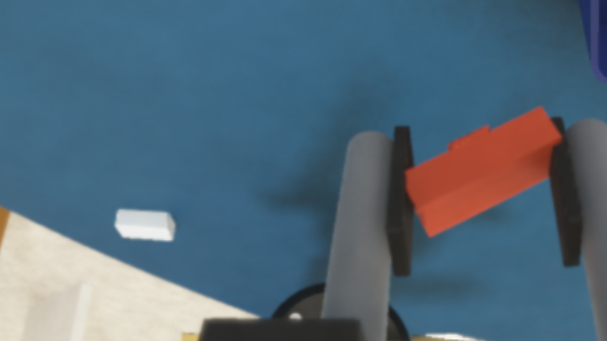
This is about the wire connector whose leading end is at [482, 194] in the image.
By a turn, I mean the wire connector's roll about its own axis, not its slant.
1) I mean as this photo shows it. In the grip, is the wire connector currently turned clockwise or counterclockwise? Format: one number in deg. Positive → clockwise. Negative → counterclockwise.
-24.9
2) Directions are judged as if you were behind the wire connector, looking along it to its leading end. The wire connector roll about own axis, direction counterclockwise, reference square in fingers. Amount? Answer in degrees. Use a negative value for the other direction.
24.9
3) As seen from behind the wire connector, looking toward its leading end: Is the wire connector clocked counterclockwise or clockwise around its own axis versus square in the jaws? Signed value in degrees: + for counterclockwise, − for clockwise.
24.9
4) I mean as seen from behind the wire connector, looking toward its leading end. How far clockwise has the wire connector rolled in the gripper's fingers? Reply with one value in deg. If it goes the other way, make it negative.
-24.9
